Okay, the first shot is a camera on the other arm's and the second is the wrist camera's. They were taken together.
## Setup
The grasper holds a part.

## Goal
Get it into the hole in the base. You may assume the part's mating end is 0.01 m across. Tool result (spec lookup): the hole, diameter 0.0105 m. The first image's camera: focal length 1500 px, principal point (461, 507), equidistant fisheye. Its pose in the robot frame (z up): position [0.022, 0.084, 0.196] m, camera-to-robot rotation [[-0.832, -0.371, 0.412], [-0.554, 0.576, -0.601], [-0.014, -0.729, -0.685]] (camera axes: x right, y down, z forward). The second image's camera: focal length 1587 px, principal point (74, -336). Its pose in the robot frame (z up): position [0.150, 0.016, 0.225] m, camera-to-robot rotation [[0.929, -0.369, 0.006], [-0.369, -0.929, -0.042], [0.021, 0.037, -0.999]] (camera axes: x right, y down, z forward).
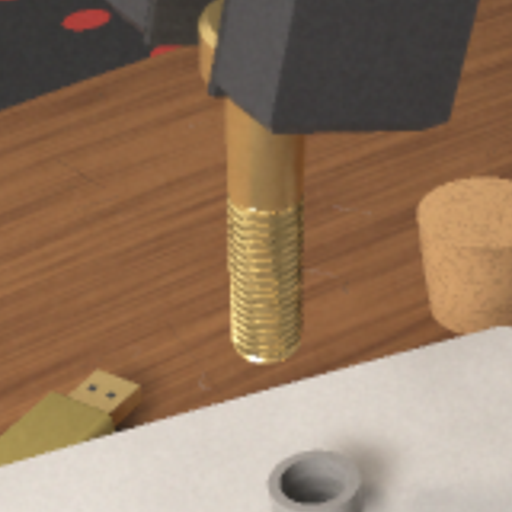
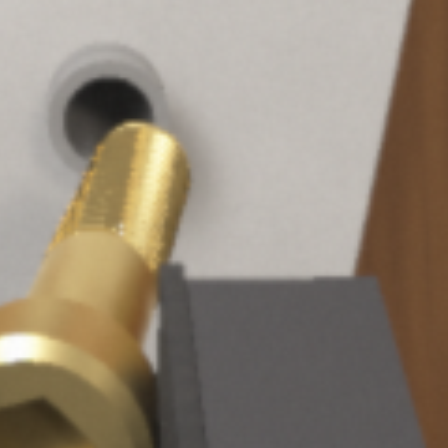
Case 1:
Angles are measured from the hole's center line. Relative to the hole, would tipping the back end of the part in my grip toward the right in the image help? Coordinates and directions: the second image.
Yes
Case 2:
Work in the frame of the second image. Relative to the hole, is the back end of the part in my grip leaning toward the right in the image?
No
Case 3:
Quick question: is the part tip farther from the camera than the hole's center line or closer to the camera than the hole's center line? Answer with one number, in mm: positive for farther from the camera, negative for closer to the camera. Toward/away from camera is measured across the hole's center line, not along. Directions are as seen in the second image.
-3.6
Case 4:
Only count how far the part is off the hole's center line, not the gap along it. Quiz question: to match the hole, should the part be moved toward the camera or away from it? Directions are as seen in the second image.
Away from it
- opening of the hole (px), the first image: (313, 480)
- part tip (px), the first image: (266, 339)
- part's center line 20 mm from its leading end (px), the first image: (265, 233)
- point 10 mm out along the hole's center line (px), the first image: (308, 430)
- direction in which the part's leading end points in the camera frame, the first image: [-0.09, 0.61, 0.79]
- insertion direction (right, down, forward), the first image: [0.01, 0.73, 0.68]
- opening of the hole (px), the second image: (108, 121)
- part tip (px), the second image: (141, 171)
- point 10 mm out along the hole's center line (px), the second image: (112, 151)
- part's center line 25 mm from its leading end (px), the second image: (101, 276)
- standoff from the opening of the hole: 27.1 mm
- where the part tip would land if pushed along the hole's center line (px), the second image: (126, 87)
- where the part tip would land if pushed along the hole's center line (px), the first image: (284, 483)
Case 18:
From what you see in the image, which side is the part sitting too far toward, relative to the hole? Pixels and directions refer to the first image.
The left
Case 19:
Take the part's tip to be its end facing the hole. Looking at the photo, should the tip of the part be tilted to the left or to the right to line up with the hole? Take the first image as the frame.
To the right.
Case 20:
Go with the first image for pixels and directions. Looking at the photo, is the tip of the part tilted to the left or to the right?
To the left.
